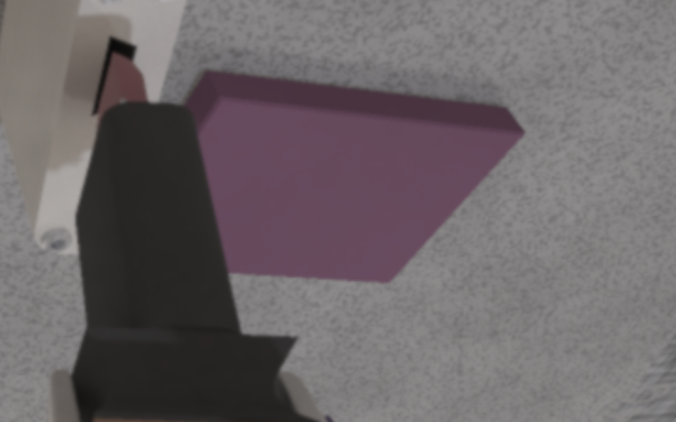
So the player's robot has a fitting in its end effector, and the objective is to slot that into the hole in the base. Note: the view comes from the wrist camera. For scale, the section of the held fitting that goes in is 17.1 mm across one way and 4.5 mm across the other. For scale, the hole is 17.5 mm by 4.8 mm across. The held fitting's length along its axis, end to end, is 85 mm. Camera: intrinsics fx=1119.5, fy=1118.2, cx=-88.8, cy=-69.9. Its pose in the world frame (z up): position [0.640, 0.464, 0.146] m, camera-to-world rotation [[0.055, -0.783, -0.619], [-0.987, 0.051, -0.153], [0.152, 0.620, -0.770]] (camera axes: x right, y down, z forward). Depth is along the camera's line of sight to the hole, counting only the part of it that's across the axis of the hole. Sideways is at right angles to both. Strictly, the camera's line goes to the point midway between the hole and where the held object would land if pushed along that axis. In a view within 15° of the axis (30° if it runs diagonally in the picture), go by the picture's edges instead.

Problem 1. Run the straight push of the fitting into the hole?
No. Tilt the fitting's rear end 10° right, pivoting on its tip. Then guide it straight in.

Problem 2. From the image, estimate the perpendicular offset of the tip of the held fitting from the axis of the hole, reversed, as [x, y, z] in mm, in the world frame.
[0.0, 0.0, 0.0]

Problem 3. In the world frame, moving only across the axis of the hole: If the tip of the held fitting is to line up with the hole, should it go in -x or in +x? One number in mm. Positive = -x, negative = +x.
0

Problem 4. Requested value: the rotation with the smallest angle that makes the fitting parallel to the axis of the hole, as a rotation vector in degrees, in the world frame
[10, 3, 0]
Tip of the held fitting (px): (116, 80)
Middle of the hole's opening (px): (115, 76)
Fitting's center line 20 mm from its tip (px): (134, 190)
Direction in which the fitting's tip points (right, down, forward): [0.02, -0.66, 0.75]
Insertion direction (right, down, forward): [-0.15, -0.62, 0.77]
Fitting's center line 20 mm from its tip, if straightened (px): (159, 185)
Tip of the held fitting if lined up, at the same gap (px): (116, 80)
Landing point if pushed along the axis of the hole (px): (115, 76)
